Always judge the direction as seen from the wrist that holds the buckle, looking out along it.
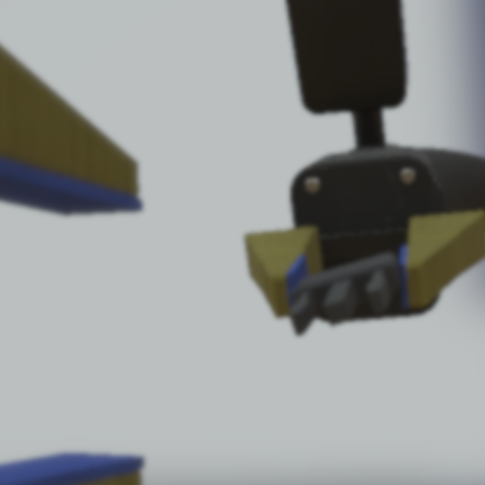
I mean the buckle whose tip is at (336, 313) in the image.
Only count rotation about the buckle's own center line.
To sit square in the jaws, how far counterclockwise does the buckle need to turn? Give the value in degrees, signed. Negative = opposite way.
11.3
